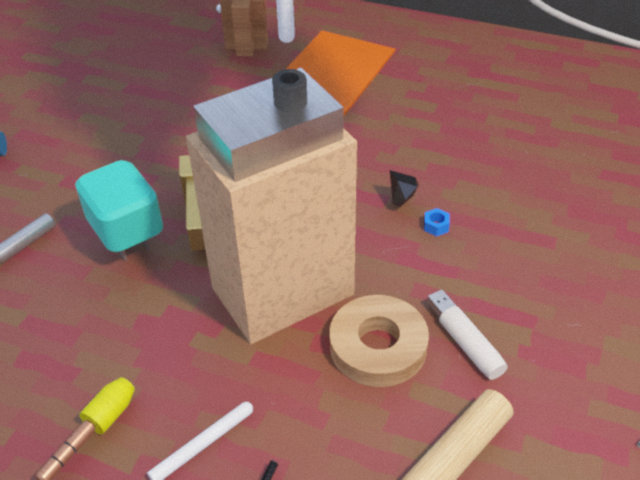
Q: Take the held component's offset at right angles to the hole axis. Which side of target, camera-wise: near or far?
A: Near.
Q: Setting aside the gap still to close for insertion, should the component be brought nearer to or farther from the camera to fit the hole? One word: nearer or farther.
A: farther
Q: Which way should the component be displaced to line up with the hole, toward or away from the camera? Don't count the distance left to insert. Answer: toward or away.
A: away
